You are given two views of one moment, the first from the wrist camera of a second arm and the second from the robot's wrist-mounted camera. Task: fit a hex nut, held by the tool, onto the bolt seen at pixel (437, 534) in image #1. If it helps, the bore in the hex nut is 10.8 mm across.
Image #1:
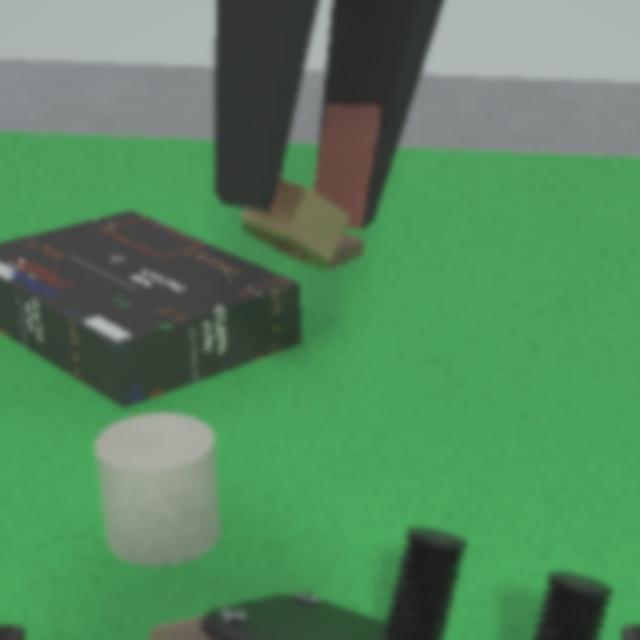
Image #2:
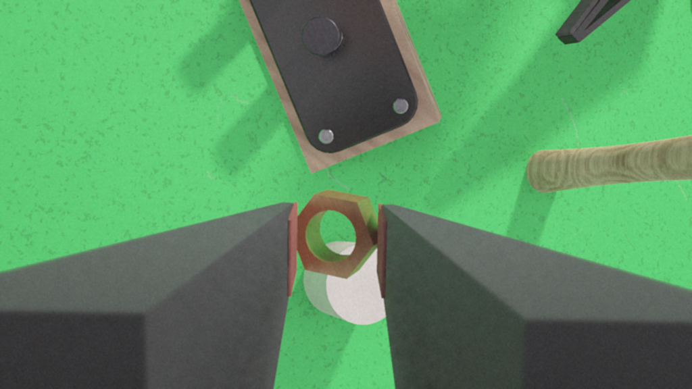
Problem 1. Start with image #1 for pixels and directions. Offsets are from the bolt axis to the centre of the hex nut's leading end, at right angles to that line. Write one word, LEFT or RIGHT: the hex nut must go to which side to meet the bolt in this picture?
RIGHT
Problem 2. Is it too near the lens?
No
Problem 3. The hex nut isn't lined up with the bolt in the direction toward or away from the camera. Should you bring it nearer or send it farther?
Nearer
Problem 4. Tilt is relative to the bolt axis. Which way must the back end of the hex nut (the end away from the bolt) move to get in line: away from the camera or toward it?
Toward it
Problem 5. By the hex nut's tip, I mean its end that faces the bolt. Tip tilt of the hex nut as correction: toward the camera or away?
As correction, the tip should be tilted 10° away from the camera.
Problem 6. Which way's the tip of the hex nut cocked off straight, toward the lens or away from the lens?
Toward
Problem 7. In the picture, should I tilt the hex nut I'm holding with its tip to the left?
No
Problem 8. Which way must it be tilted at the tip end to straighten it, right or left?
right
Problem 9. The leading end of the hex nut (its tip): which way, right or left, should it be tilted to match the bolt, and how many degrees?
Right, 12°
